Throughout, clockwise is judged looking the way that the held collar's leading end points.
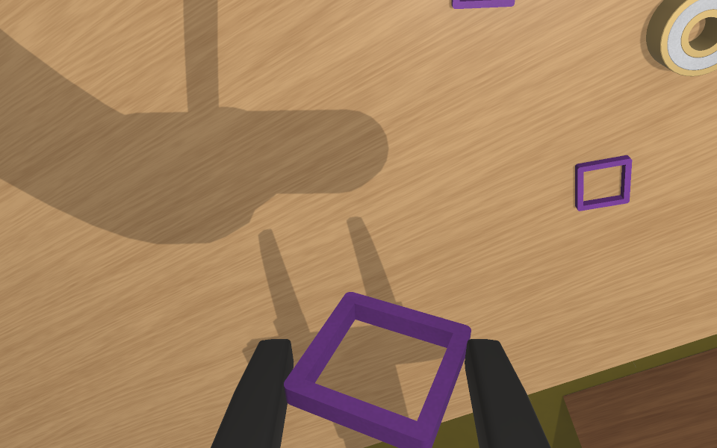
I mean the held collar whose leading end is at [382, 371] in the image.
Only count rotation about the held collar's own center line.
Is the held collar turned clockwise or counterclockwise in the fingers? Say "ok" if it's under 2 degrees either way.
clockwise
